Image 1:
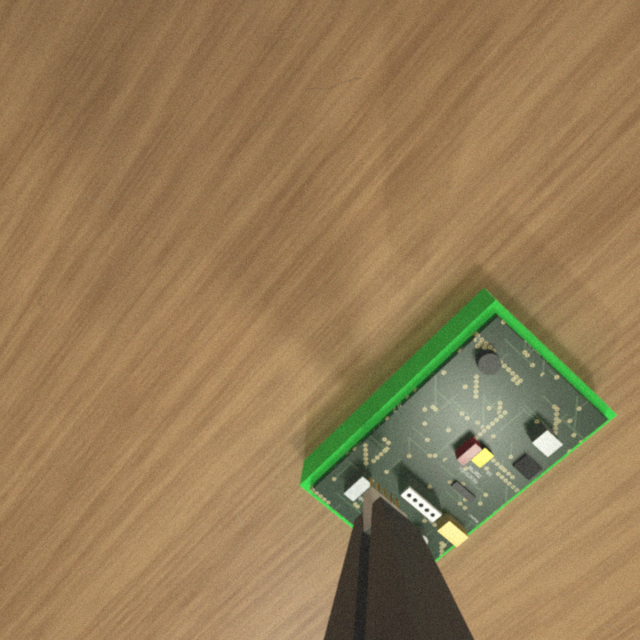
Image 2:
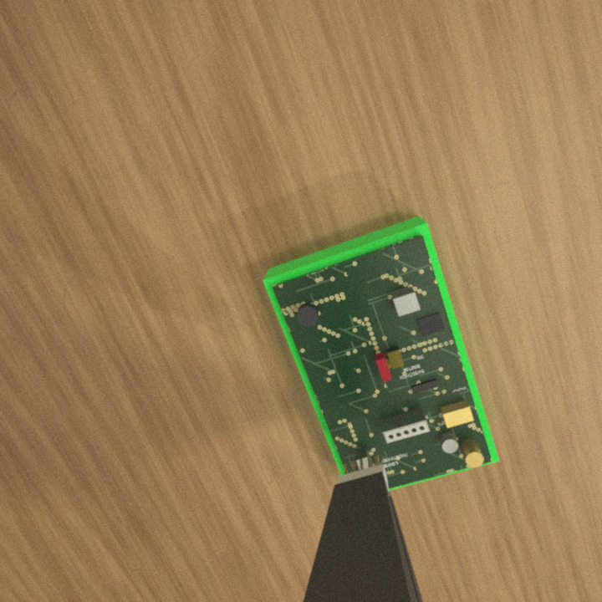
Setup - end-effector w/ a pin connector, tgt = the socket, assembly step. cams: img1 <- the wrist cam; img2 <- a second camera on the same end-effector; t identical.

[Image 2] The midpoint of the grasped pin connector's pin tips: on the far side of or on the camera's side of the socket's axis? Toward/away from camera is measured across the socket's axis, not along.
Far side
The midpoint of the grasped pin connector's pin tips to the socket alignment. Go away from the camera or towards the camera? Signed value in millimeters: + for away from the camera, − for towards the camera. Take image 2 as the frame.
-3.3
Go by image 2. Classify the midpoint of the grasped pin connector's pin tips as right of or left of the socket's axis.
Left
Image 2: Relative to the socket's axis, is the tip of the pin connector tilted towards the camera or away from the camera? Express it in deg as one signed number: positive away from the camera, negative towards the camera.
0
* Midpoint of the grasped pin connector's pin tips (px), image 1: (384, 489)
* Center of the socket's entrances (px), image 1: (421, 505)
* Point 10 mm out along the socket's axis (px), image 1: (424, 526)
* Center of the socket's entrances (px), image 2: (406, 432)
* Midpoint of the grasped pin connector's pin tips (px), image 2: (361, 460)
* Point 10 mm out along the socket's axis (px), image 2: (410, 450)
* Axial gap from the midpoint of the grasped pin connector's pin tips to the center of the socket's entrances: 6.9 mm
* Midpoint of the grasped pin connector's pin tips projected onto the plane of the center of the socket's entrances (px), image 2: (360, 447)
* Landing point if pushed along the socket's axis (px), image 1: (382, 475)
